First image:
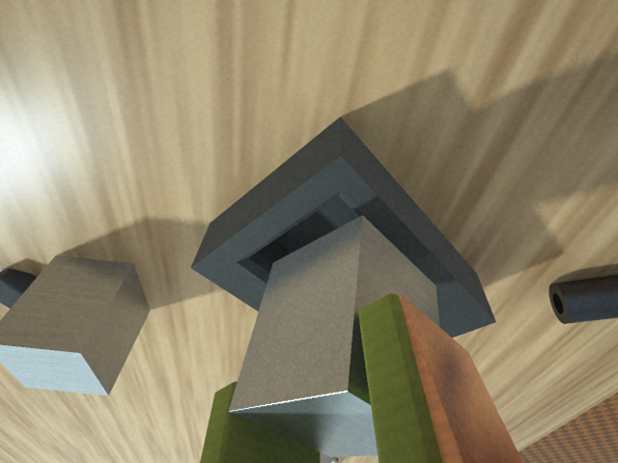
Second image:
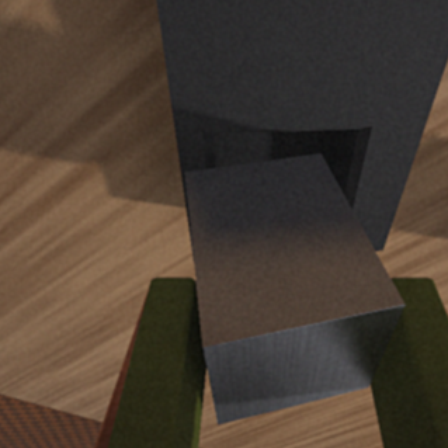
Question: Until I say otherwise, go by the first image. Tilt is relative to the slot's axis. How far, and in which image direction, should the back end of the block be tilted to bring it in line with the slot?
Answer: 6° to the right
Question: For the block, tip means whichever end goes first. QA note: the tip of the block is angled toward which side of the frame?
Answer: Right
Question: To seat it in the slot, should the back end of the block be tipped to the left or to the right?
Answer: right
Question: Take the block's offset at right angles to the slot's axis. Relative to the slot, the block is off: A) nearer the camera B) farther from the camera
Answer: A
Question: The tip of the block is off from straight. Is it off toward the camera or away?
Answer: toward
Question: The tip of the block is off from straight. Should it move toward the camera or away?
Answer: away
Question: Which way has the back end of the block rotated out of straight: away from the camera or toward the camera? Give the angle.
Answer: Away from the camera, 5°
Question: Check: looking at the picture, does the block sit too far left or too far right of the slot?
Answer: Too far right
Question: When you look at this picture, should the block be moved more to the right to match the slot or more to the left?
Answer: left
